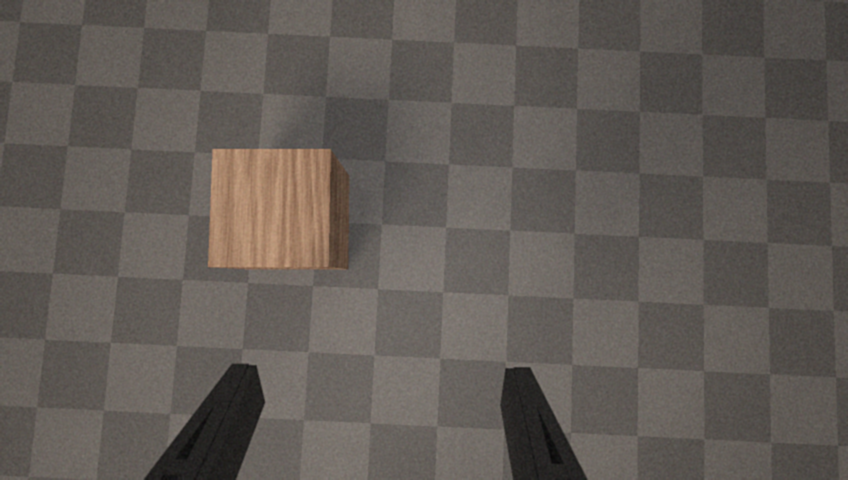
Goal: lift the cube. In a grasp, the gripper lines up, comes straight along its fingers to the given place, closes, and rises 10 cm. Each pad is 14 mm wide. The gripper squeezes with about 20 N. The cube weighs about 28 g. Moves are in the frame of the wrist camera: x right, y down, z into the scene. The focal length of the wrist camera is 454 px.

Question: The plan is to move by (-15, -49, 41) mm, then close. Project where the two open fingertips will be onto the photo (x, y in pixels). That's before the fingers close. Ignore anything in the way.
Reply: (260, 205) and (438, 207)

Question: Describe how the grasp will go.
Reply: A finger hits the cube on the way in.
